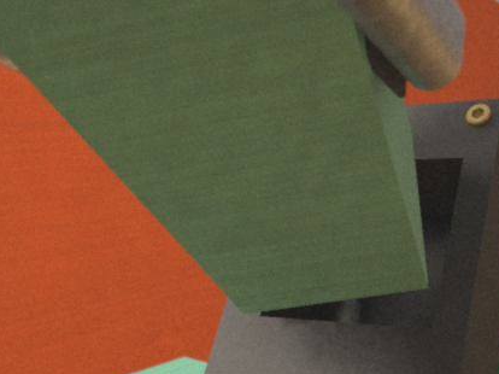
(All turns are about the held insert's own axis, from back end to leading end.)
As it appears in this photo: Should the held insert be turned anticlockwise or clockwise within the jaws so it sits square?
Clockwise
